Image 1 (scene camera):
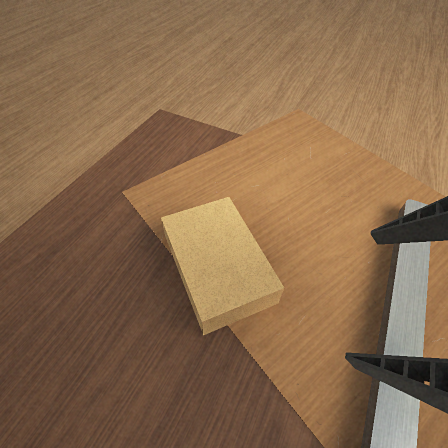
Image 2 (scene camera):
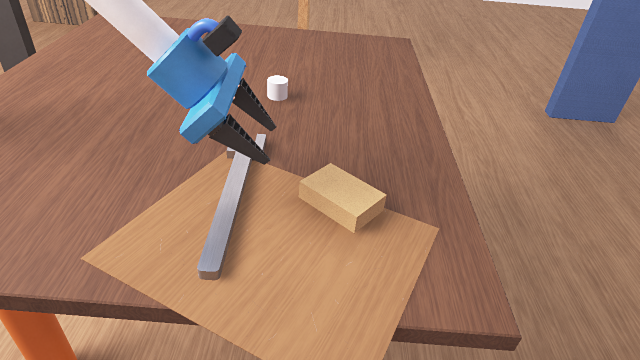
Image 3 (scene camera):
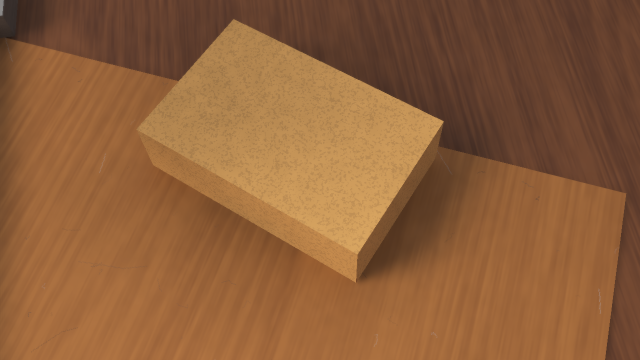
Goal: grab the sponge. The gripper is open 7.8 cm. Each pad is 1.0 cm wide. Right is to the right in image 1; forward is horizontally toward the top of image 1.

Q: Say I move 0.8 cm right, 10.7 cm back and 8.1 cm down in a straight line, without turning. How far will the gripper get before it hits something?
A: About 9.9 cm
